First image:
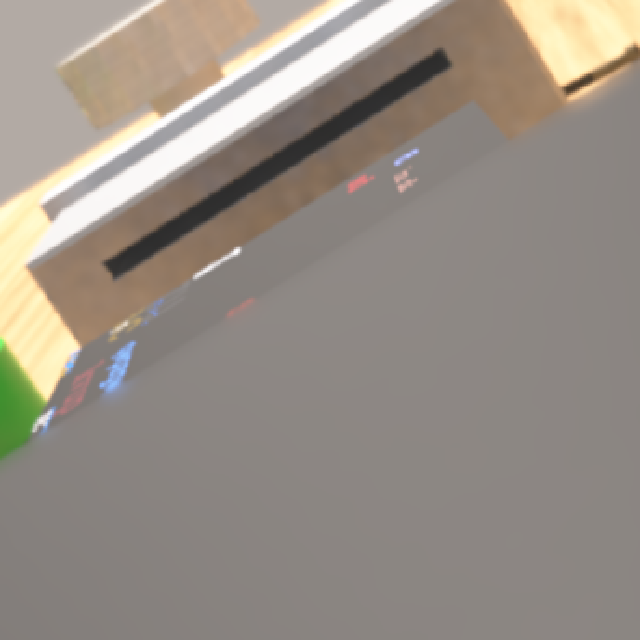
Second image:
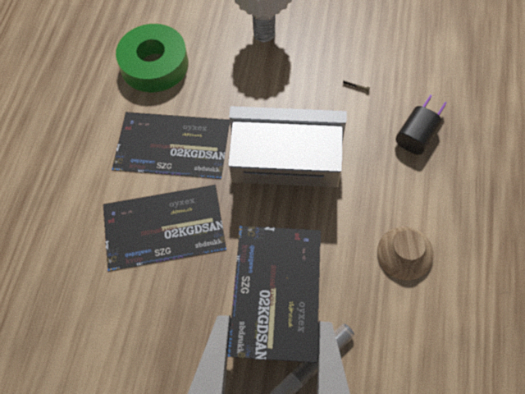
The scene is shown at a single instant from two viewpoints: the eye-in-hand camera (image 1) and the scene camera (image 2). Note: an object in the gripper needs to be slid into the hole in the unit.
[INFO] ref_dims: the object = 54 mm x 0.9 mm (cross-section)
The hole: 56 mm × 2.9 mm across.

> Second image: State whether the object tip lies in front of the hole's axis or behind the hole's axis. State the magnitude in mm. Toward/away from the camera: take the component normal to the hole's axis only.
0.0 mm
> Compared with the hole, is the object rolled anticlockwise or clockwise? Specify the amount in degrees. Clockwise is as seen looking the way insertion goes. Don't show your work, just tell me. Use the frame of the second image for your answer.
0.0°
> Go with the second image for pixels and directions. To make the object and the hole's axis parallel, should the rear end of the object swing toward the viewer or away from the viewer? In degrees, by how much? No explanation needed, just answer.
0.2° away
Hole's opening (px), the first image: (276, 165)
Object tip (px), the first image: (271, 232)
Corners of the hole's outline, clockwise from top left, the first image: (102, 263), (441, 48), (452, 66), (114, 280)
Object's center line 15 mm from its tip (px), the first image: (269, 264)
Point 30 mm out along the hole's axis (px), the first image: (274, 210)
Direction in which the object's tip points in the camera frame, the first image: [0.01, -0.13, 0.99]
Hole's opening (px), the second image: (283, 174)
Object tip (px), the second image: (280, 228)
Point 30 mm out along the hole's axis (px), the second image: (281, 213)
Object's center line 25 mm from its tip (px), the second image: (278, 263)
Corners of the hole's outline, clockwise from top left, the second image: (243, 171), (324, 175), (324, 177), (243, 173)
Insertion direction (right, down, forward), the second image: [0.07, -0.90, 0.44]
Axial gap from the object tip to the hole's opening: 40.8 mm
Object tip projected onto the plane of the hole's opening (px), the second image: (283, 174)
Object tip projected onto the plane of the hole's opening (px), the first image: (274, 166)
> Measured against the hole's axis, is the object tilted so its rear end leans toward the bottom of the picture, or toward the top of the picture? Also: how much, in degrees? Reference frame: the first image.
0.1° up
